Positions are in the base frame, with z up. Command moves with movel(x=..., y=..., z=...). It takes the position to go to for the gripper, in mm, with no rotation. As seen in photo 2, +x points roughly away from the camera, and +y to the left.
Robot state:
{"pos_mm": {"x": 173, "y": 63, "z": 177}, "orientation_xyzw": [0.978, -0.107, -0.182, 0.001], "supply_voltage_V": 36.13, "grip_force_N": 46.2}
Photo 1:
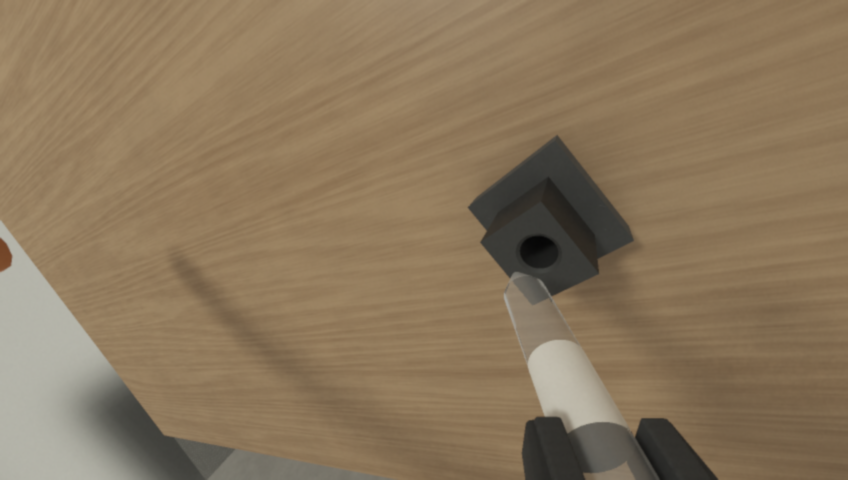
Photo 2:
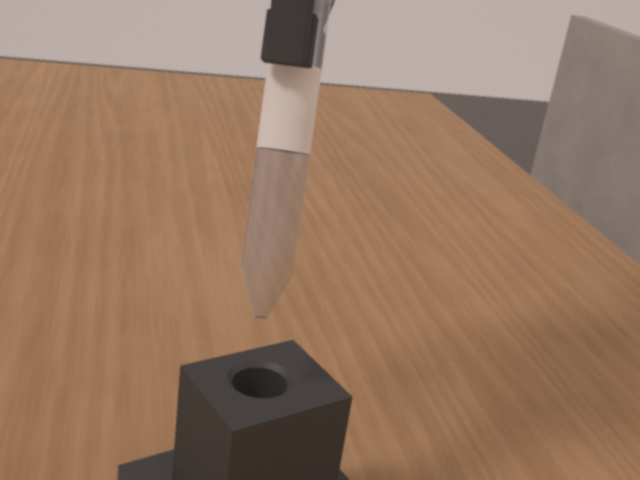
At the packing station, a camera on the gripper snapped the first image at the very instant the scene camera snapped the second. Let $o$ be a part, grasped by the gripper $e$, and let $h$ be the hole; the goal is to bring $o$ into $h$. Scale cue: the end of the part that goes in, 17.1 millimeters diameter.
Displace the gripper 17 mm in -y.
movel(x=173, y=46, z=177)
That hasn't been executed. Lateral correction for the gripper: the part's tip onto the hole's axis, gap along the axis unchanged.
movel(x=179, y=60, z=177)
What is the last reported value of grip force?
46.2 N
